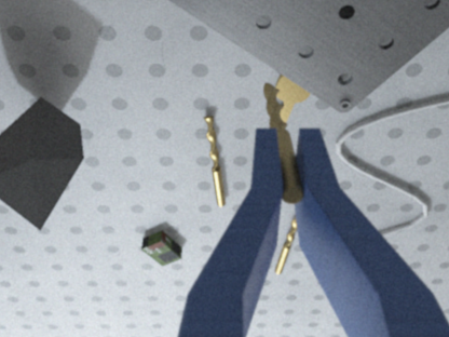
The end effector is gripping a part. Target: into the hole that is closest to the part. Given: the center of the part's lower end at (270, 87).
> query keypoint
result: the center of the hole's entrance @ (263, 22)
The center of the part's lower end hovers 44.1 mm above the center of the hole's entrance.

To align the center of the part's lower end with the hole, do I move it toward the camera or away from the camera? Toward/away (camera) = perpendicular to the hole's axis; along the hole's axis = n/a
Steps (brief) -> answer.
Leading end at (270, 87), hole at (263, 22)
Gap along the axis ≈ 44.1 mm
Pushed straight in, it lands at (263, 24)
Its miss has a component of 2.3 px away from the camera
Scale that way ≈ 2.06 px/mm
Offset = 2.3 / 2.06 = 1.1 mm
Final answer: Toward
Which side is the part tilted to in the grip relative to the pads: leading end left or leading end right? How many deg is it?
0°
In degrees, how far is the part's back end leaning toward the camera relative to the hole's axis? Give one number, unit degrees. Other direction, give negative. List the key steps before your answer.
If it were straight, the part would be seen about 38° from end-on
It's seen about 21° from end-on
Its back end leans 38 - 21 = 17° toward the camera, so its leading end points away from the camera
Final answer: 17
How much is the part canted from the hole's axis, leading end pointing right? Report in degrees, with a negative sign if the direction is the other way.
-2
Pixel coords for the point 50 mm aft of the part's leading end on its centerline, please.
(284, 152)
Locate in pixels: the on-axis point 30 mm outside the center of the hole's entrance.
(268, 62)
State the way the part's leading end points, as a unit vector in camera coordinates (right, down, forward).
[0.00, -0.43, 0.90]
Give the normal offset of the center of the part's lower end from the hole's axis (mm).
1.1 mm
